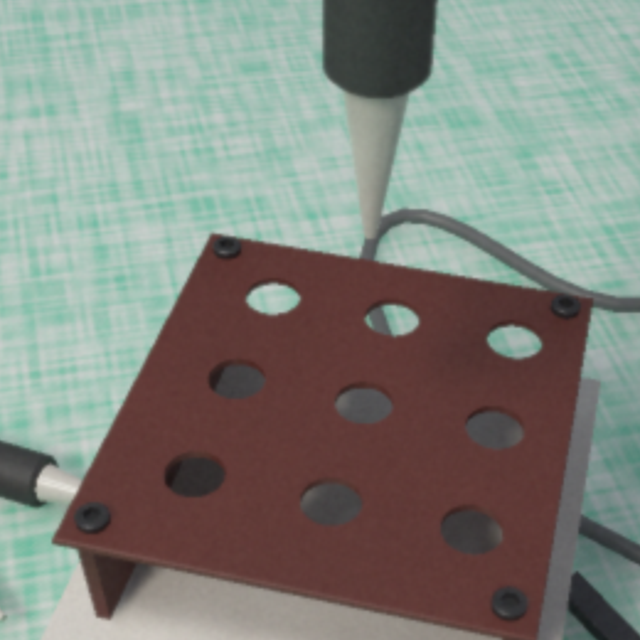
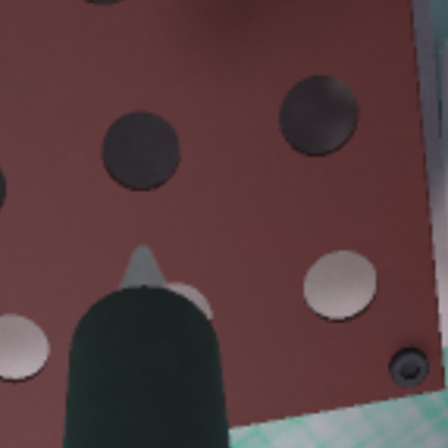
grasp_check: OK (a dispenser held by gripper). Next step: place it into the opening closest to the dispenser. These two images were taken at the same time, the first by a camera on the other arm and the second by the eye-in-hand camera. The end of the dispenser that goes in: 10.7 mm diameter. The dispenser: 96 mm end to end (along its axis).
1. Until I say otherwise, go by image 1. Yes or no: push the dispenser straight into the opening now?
Yes. It's lined up and straight, so slide it straight in.
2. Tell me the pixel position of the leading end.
(370, 234)
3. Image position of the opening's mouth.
(364, 402)
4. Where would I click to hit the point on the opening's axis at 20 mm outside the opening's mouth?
(367, 322)
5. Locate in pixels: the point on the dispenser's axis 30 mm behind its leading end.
(377, 61)
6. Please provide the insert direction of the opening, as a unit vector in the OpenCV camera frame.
[-0.03, 0.62, 0.79]
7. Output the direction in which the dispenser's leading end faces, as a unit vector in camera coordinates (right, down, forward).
[-0.03, 0.62, 0.78]
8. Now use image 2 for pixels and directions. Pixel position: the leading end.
(142, 254)
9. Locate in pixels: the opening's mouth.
(141, 152)
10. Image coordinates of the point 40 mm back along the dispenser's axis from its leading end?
(145, 404)
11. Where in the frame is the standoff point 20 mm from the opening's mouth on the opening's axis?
(141, 201)
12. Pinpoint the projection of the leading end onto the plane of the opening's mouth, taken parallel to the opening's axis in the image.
(141, 151)
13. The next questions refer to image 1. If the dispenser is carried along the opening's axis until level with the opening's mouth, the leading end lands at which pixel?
(364, 402)
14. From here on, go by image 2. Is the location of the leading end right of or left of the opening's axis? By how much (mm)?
0.0 mm
